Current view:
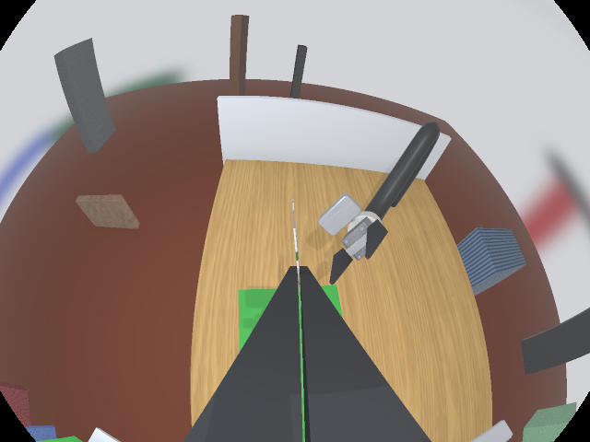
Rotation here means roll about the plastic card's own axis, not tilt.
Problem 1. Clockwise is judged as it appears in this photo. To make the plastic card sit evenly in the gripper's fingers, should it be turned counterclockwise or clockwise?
clockwise
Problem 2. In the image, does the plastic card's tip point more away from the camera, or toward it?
away
